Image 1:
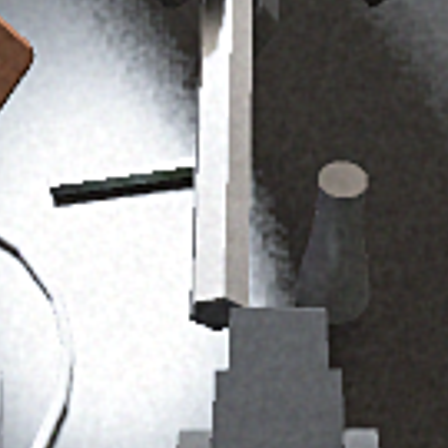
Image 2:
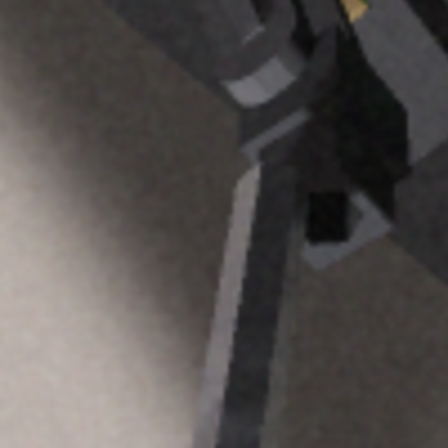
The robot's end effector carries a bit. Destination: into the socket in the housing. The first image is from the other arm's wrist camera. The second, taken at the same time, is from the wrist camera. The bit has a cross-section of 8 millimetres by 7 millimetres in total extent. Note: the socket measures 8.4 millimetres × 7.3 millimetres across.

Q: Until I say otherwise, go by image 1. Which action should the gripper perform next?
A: Tilt the bit's rear end 6° further from the camera, pivoting on its tip. Twist it 18° anticlockwise, as seen from its rear end. Shift the bit 0.0077 m to the right and 0.0012 m further from the camera. Then push it straight in.
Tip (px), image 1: [218, 317]
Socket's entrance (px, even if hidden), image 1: [278, 333]
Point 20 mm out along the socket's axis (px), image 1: [279, 215]
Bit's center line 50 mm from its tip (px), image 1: [226, 23]
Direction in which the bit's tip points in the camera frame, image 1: [0.00, 0.90, -0.44]
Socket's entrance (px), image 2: [326, 217]
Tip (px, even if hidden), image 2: [274, 186]
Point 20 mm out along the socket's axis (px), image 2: [328, 337]
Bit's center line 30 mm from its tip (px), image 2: [244, 386]
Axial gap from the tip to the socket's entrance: 0.0013 m
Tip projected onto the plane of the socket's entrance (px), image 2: [274, 179]
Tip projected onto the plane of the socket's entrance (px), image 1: [217, 325]
